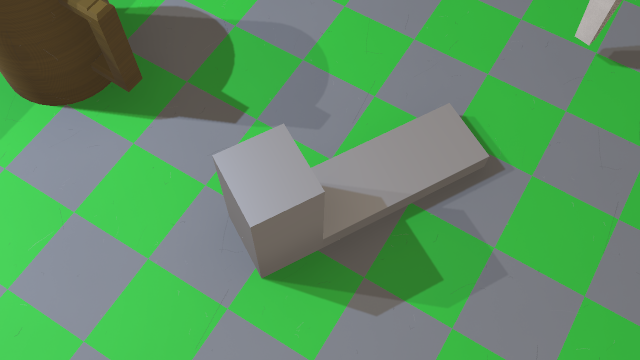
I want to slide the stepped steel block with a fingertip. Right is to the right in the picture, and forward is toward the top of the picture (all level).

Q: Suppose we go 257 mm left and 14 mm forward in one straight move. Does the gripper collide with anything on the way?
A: No
